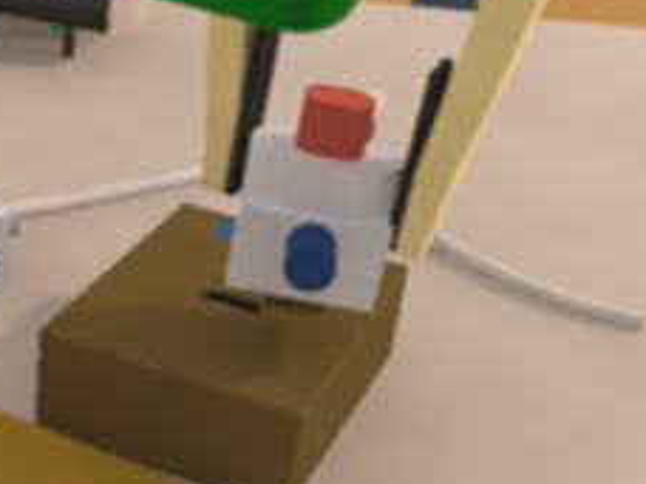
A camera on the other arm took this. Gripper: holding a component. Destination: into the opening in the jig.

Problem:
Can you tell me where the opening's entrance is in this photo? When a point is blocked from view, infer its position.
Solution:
[232, 300]

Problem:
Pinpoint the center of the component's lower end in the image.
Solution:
[291, 307]

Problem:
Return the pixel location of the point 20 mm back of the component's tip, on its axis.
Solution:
[313, 216]

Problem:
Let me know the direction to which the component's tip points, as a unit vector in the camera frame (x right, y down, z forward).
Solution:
[-0.15, 0.82, 0.56]

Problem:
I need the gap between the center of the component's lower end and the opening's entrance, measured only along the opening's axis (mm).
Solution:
5.2 mm

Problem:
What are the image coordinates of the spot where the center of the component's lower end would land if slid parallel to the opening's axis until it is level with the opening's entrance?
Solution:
[288, 330]

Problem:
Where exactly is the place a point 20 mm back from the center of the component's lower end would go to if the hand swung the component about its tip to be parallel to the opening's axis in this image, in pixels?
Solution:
[306, 214]

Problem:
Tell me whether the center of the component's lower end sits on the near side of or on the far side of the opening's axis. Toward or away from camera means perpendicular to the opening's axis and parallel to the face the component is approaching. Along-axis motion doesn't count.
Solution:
near side

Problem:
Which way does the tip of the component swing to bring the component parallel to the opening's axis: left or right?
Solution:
right

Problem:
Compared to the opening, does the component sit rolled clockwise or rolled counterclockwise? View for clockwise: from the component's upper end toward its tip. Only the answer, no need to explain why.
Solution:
counterclockwise

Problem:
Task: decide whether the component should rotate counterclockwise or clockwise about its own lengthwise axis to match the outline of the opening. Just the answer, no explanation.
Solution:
clockwise
